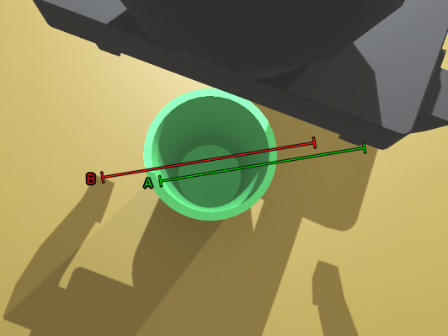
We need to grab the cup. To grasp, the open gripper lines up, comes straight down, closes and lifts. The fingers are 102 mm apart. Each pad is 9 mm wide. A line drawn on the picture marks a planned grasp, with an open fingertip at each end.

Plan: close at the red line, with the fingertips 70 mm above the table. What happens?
It's held firmly, and lifts cleanly.
